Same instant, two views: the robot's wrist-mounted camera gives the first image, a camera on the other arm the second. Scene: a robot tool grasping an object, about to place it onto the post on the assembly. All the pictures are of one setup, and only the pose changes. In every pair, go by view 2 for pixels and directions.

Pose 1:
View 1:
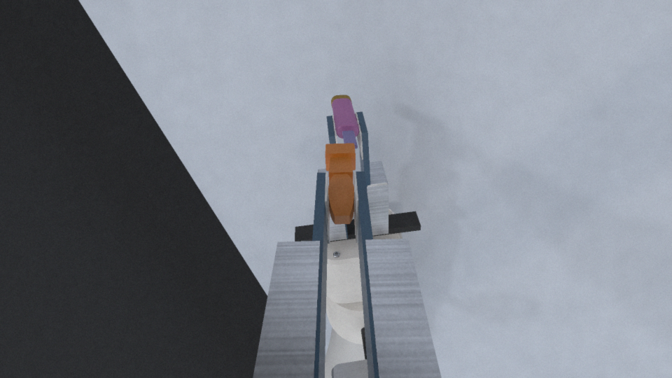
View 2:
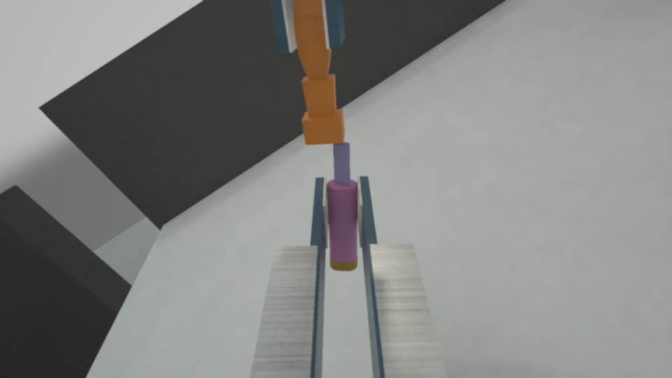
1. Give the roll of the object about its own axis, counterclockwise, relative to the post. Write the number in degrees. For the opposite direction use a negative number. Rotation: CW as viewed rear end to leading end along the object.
0

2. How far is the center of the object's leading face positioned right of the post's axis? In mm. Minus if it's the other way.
-6.1

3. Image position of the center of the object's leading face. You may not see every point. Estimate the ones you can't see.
(325, 139)

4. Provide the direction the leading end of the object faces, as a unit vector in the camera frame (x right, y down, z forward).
[0.10, 0.85, 0.51]

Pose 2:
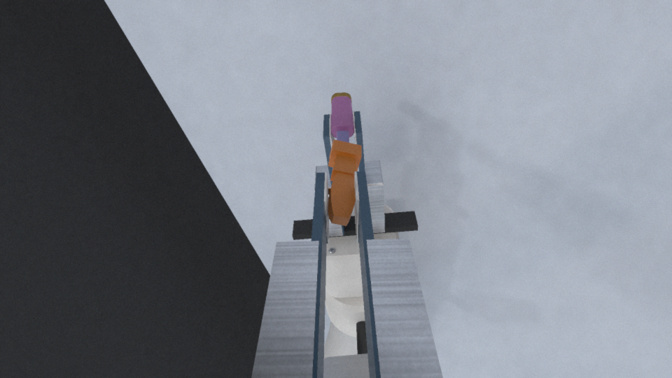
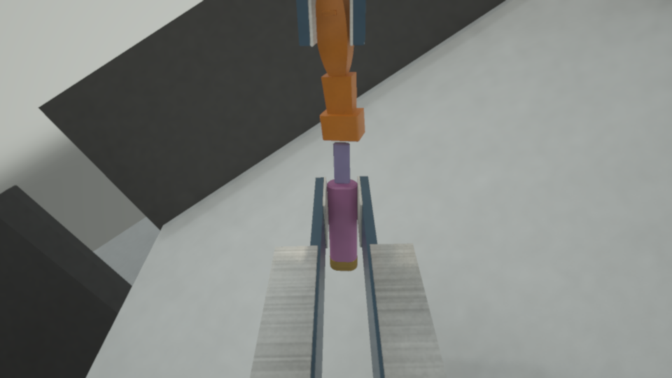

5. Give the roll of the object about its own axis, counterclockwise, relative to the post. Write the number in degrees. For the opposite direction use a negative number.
-14

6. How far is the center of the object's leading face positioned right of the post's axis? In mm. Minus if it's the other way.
1.1

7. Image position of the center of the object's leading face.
(344, 136)

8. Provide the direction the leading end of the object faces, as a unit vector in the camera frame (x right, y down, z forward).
[0.09, 0.86, 0.50]

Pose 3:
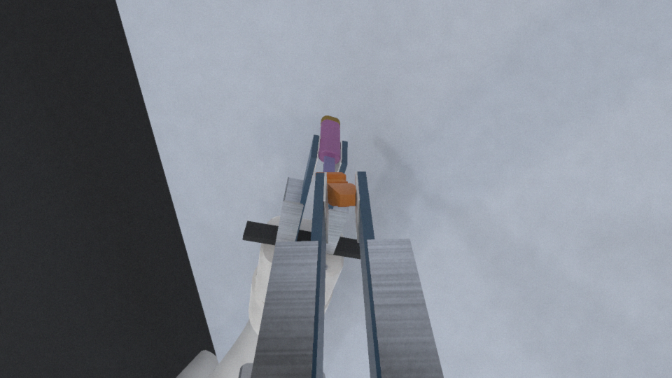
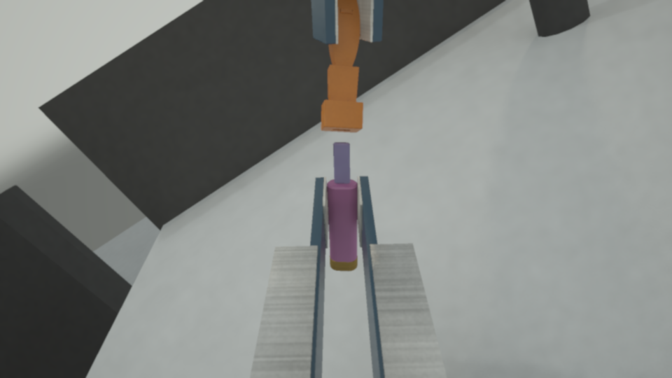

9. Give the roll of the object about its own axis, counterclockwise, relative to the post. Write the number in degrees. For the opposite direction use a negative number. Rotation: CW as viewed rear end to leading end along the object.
14

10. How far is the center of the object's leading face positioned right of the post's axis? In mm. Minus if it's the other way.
0.0

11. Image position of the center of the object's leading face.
(341, 130)

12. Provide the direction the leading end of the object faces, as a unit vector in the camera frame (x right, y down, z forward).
[-0.03, 1.00, 0.01]

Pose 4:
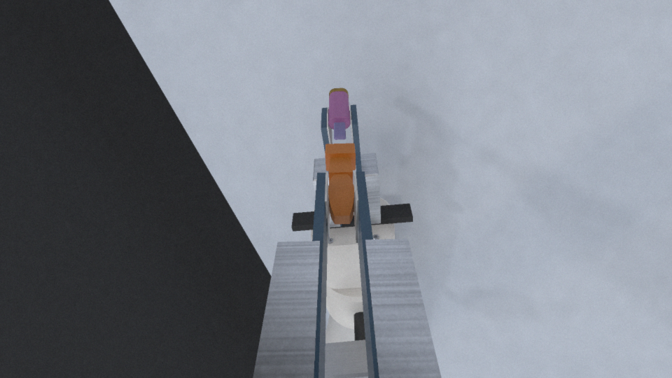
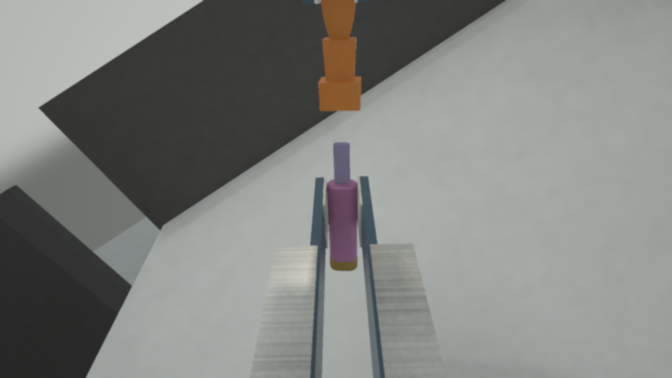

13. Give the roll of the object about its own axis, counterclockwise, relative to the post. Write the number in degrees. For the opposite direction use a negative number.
0

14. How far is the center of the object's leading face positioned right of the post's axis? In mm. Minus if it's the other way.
0.0

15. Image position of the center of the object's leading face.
(340, 107)

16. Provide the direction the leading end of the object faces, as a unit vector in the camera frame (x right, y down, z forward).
[0.02, 0.86, 0.50]

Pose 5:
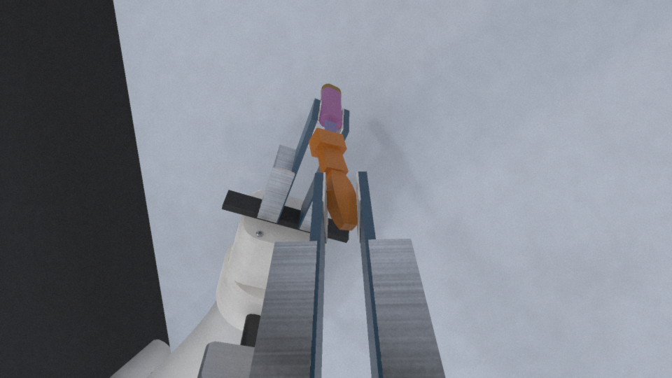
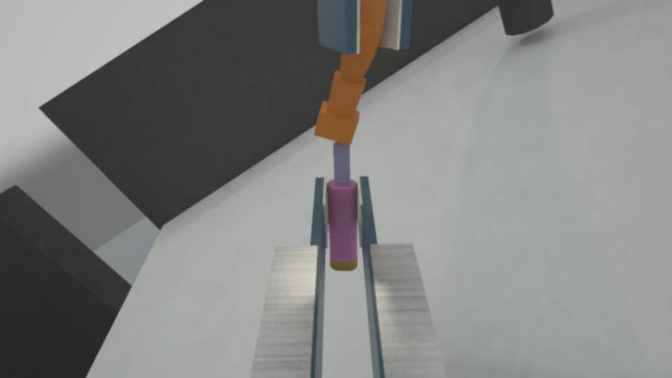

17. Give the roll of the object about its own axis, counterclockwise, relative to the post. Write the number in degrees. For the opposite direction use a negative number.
-1

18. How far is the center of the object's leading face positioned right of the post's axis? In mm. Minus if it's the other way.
-2.9

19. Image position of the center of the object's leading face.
(333, 134)

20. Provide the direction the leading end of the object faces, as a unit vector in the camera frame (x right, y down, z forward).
[-0.25, 0.73, 0.64]
